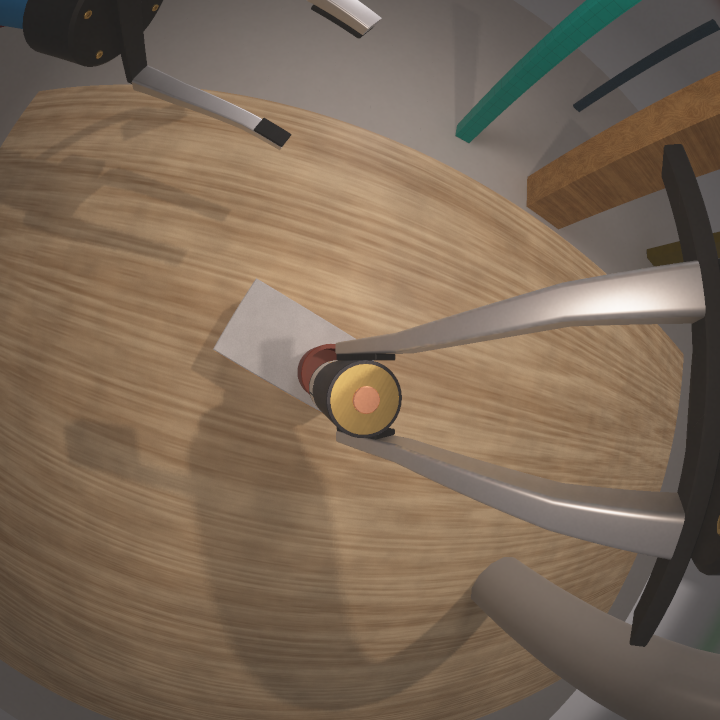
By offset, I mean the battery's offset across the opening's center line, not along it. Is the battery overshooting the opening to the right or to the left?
left

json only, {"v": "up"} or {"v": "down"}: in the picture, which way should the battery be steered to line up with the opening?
{"v": "up"}
